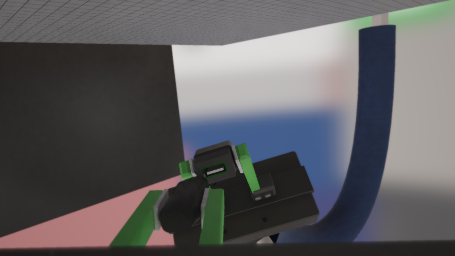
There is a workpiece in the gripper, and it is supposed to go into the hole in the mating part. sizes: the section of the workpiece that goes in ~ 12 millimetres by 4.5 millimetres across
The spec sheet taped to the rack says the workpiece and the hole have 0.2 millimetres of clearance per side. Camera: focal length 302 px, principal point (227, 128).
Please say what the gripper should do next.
Swing the workpiece's back end 2° to the right, pivoting on its leading end. Shift the workpiece 9.1 mm to the right and 7.4 mm nearer to the camera. Then slide it straight in.

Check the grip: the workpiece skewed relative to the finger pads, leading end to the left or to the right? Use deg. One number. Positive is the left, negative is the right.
-1

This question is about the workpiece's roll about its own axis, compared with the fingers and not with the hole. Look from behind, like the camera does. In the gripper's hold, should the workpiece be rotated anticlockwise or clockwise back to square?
It should be rotated clockwise by 17 degrees.

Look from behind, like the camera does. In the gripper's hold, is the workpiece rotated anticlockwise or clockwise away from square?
It's rotated anticlockwise by 17 degrees.
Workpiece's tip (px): (195, 179)
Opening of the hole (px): (214, 170)
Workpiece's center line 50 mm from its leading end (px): (178, 217)
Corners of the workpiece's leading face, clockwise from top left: (184, 179), (204, 173), (207, 180), (187, 186)
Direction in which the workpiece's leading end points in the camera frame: [0.03, -0.13, 0.99]
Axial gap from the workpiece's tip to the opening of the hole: 1.6 mm
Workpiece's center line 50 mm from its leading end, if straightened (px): (183, 221)
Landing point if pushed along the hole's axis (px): (196, 178)
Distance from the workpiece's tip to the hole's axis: 11.7 mm
